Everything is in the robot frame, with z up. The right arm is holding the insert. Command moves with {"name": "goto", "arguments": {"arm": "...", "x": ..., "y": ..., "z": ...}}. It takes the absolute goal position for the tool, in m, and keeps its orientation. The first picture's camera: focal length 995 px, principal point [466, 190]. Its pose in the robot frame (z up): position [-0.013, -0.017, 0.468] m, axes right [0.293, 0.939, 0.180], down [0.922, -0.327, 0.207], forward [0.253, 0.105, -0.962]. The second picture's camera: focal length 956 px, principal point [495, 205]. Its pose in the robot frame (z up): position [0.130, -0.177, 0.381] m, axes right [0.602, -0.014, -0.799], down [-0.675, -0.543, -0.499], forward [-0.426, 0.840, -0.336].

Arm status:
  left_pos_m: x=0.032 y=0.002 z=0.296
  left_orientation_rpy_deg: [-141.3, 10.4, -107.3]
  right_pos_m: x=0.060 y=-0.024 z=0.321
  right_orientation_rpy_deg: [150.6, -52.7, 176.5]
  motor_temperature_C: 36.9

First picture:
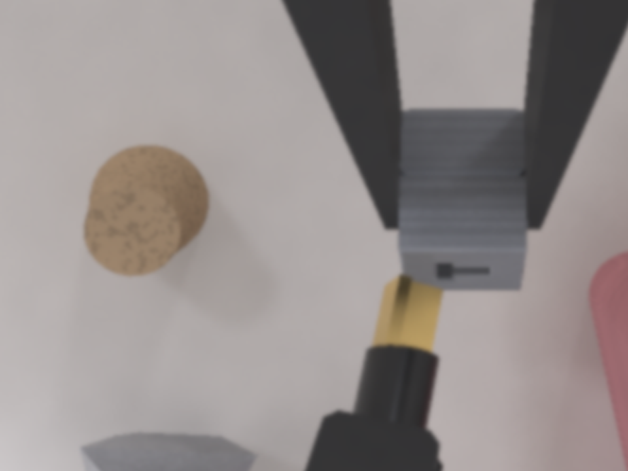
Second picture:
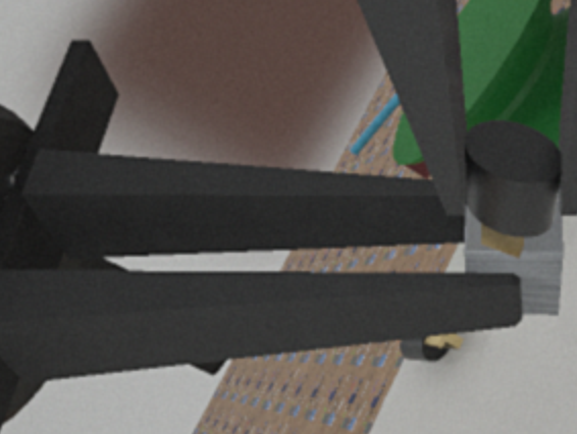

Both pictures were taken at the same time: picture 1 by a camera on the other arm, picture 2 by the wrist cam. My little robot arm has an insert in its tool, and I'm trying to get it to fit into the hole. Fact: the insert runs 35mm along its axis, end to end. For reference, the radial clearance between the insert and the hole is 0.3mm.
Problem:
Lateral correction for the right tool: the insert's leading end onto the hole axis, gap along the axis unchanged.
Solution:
{"name": "goto", "arguments": {"arm": "right", "x": 0.063, "y": -0.017, "z": 0.321}}
